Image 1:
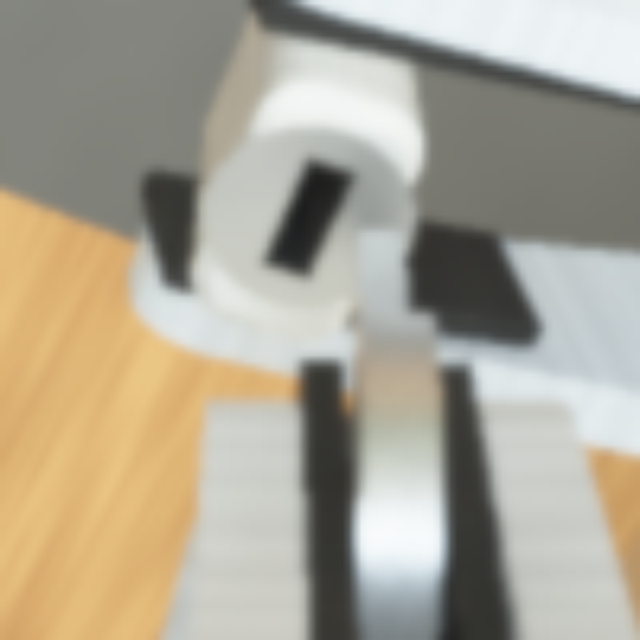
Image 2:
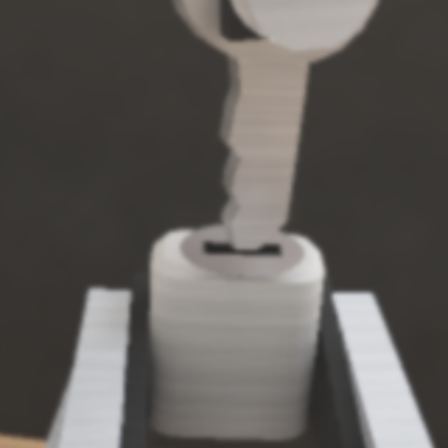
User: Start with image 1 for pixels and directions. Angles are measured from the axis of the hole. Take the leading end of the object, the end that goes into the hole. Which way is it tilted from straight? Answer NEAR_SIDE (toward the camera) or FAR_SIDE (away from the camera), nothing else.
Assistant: FAR_SIDE

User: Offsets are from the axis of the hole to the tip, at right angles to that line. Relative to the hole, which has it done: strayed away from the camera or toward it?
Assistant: away

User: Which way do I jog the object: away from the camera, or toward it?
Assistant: toward

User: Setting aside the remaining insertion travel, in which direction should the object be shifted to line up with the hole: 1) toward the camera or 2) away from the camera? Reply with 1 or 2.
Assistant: 1

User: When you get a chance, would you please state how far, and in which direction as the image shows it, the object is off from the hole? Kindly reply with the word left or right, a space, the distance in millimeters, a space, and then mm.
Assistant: right 4.3 mm

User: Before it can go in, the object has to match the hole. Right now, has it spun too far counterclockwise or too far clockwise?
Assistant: counterclockwise

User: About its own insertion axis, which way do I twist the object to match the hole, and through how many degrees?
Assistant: Clockwise, through 19 degrees.
